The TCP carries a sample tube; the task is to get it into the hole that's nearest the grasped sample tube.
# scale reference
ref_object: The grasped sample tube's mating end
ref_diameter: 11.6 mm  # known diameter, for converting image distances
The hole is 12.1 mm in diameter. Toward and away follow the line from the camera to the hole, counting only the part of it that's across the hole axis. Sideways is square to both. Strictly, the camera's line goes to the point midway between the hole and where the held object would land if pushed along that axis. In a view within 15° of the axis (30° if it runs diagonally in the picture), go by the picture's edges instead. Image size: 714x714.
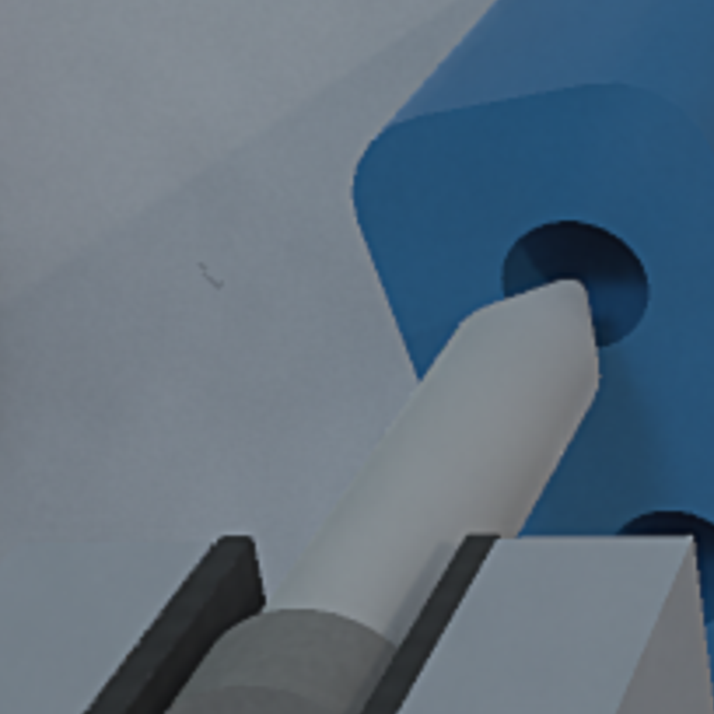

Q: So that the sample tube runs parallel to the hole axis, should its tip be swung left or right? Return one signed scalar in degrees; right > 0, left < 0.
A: -0.2
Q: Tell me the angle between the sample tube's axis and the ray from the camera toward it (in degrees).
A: 36.1 deg
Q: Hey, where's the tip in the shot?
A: x=569, y=294
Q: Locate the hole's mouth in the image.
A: x=575, y=285
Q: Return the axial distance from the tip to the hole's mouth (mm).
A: 1.5 mm
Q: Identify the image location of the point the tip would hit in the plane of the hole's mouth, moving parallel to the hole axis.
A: x=575, y=284
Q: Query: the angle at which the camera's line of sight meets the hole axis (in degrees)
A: 35.9 deg
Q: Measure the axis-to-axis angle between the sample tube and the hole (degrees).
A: 0.2 deg
